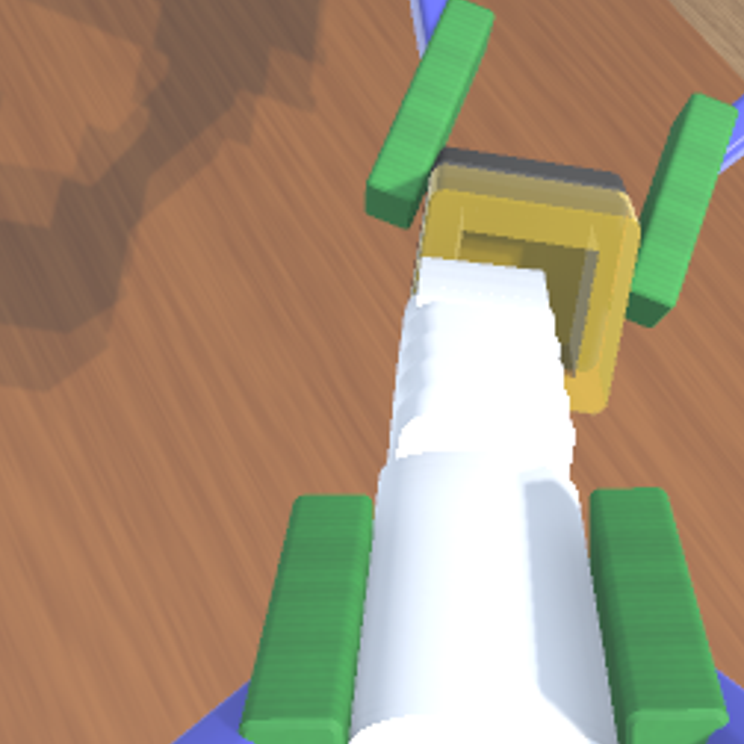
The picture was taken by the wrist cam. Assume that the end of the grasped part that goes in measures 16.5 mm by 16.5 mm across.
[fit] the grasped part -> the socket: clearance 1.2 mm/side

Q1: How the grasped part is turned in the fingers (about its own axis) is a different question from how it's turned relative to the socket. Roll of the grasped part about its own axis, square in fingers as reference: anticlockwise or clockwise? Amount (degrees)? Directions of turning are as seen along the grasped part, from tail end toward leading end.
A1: clockwise, 9°
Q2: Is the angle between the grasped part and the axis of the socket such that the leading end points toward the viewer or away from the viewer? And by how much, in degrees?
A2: 0°
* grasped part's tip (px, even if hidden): [474, 318]
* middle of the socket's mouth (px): [519, 305]
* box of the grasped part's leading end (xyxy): [410, 257, 539, 378]
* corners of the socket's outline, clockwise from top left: [462, 230], [599, 251], [574, 377], [441, 358]
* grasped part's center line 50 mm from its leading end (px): [479, 513]
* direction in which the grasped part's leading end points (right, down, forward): [-0.03, -0.21, 0.98]
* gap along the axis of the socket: 0.23 cm
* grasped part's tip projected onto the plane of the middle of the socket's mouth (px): [474, 312]
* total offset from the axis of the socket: 0.63 cm
